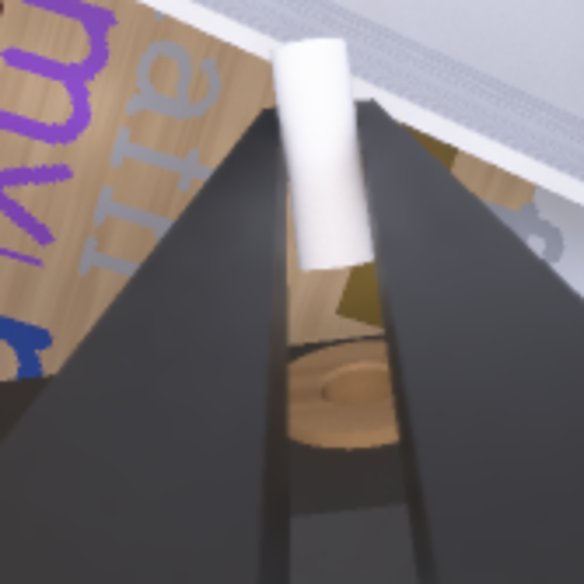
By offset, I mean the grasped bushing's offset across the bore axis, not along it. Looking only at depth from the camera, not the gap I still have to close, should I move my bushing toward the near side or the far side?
Toward the far side.
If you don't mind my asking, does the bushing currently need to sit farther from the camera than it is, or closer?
farther
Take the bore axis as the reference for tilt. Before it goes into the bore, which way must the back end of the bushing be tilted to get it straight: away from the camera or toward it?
The back end must be tilted 17° toward the camera.
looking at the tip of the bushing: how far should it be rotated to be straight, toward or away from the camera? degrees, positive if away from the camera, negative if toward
+17°
